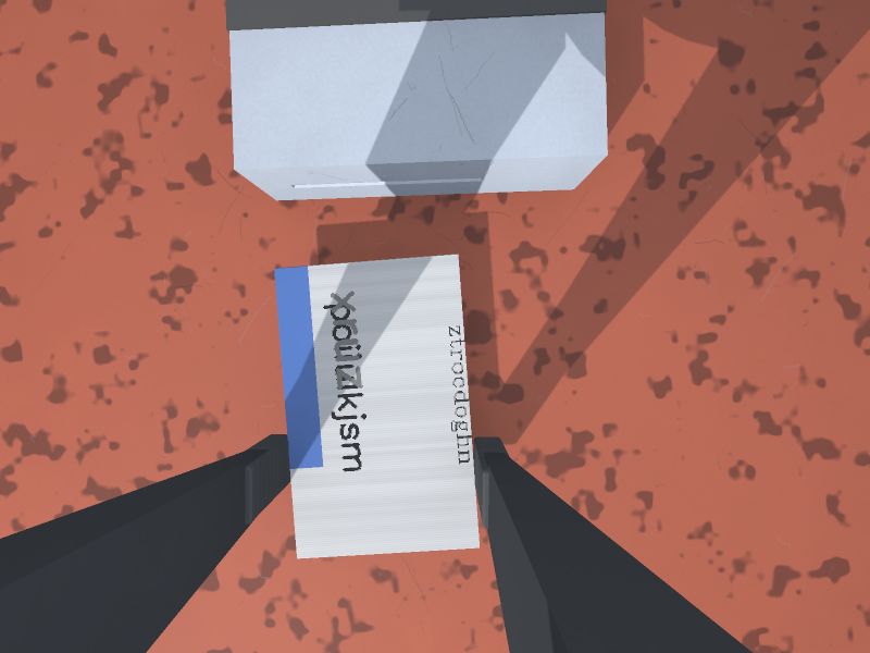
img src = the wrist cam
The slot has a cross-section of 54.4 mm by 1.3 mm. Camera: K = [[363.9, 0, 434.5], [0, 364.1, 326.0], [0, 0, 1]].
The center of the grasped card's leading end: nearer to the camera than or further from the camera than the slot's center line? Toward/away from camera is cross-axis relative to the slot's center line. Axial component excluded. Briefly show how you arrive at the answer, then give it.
Tip at (365, 261), slot at (386, 182)
Gap along the axis ≈ 22.4 mm
Pushed straight in, it lands at (363, 184)
Its miss has a component of 2.0 px further from the camera
Scale that way ≈ 1.32 px/mm
Offset = 2.0 / 1.32 = 1.5 mm
Final answer: further
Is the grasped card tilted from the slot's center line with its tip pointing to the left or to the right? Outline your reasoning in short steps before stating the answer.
Tip at (365, 261)
50 mm back along its center line: (378, 431)
If it were straight, that would be at (371, 431)
The difference has a component of 7.8 px to the right
At about 3.46 px/mm, that's 7.8 / 3.46 = 2.3 mm
Its tail end leans asin(2.3 / 50) = 3° that way, so its tip points to the left
Final answer: left
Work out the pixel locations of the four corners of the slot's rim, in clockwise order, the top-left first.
(296, 185), (477, 178), (476, 180), (298, 187)
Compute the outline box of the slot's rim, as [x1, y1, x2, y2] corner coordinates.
[296, 178, 477, 187]
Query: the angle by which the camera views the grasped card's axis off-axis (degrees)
80
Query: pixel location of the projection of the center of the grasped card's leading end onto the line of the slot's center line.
(389, 260)
